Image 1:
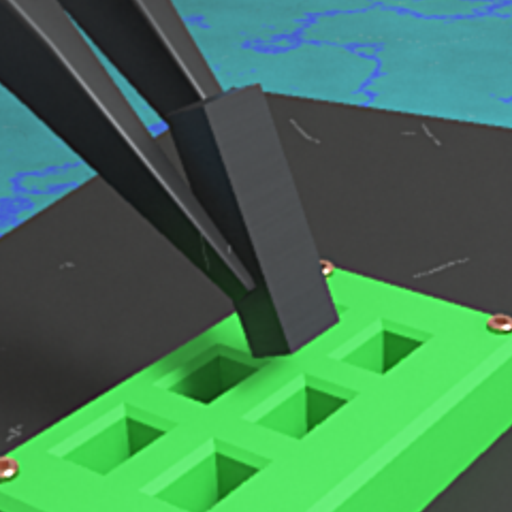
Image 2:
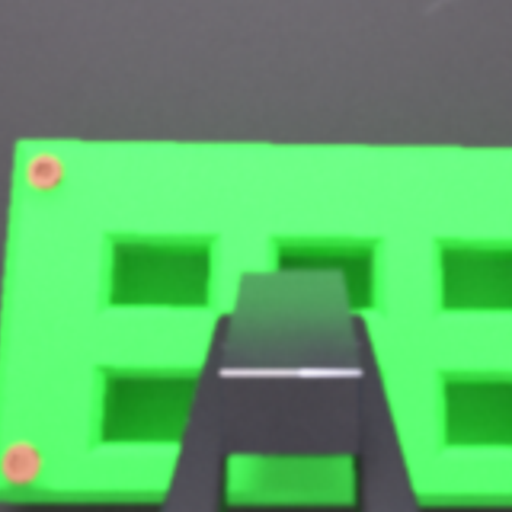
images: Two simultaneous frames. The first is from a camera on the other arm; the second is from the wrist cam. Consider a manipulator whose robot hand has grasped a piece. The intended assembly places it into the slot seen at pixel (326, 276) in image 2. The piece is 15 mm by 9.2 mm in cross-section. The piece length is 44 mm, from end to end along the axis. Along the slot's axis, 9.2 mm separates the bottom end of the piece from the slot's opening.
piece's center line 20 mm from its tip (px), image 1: (260, 235)
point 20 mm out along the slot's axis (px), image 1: (297, 305)
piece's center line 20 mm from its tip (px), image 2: (290, 343)
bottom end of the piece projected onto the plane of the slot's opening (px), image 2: (290, 306)
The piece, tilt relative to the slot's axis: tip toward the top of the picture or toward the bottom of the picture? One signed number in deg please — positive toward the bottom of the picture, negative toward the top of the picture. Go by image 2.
-21.4
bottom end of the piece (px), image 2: (290, 300)
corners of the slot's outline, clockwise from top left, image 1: (252, 416), (305, 378), (349, 393), (297, 433)
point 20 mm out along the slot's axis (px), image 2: (332, 259)
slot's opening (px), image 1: (301, 405)
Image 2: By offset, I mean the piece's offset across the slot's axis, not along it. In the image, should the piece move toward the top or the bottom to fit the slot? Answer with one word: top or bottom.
top
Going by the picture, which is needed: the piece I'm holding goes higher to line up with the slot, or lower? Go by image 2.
higher
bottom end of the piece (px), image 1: (297, 340)
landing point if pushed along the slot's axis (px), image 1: (299, 384)
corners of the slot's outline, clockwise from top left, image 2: (277, 244), (376, 245), (376, 309), (275, 308)
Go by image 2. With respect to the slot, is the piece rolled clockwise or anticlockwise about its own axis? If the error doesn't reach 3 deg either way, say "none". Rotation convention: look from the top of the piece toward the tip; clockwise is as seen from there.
none
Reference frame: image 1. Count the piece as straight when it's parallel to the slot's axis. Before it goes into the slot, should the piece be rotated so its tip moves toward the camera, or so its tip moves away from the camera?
It should be rotated so its tip moves away from the camera.
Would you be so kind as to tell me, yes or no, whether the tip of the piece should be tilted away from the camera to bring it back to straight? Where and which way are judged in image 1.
Yes
